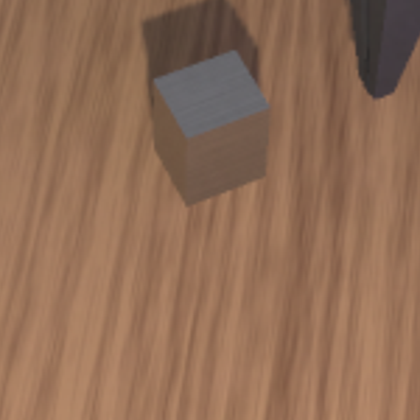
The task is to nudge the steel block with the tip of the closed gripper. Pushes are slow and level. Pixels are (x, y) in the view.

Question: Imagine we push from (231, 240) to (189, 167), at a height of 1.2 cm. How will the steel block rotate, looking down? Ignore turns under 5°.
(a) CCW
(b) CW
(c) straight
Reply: b
